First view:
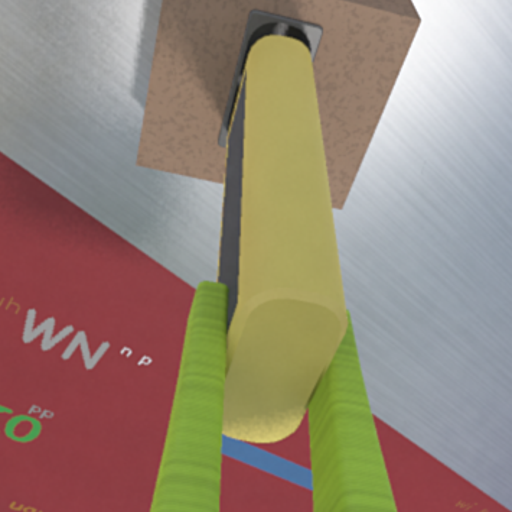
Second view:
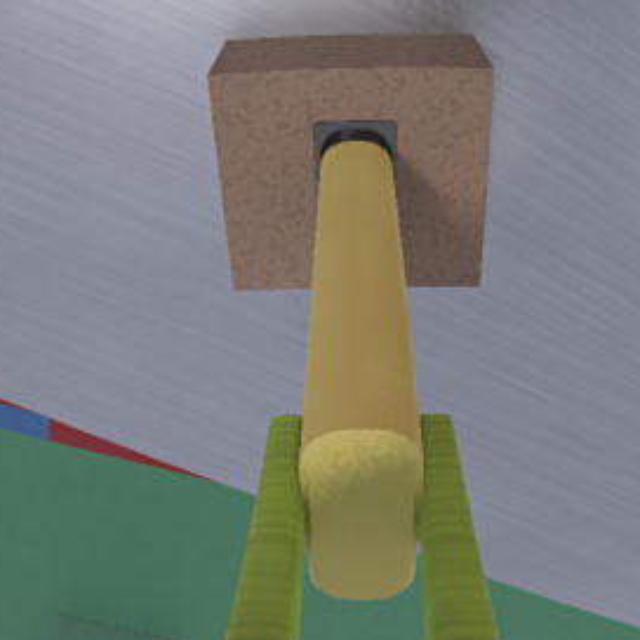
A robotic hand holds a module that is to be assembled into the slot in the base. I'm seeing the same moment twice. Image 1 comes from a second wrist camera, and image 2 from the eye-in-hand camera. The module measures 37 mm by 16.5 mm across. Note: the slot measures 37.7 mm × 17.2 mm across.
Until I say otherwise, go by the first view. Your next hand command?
It's lined up and straight, so slide it straight in.
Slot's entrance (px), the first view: [267, 91]
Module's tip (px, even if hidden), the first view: [267, 102]
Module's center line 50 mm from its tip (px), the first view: [269, 209]
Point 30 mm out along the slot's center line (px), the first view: [268, 146]
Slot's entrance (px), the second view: [356, 198]
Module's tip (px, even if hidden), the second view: [357, 211]
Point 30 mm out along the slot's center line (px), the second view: [358, 260]
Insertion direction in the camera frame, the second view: [0.05, -0.67, 0.74]
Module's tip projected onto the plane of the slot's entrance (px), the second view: [356, 198]
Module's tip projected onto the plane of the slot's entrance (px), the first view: [267, 91]
